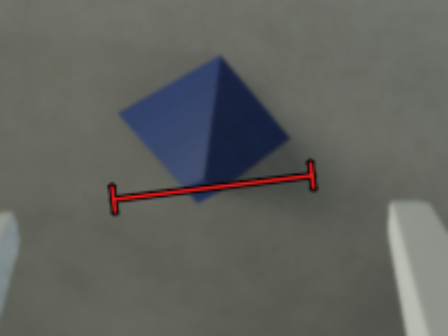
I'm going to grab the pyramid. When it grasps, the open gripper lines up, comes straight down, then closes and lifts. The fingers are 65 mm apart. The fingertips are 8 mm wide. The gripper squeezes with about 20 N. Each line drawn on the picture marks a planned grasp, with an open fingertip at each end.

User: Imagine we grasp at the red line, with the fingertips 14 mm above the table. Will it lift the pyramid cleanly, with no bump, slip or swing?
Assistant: No.
